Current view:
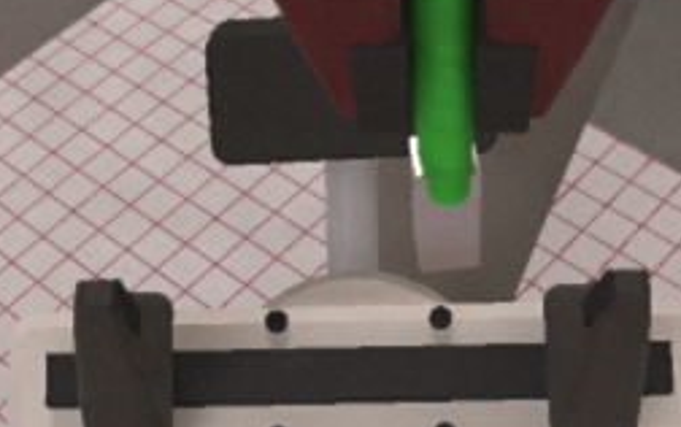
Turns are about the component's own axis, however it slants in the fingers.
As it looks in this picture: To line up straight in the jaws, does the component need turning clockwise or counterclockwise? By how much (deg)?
Clockwise, 8°
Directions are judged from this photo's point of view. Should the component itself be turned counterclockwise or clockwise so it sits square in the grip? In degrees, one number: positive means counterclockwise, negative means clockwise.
-8
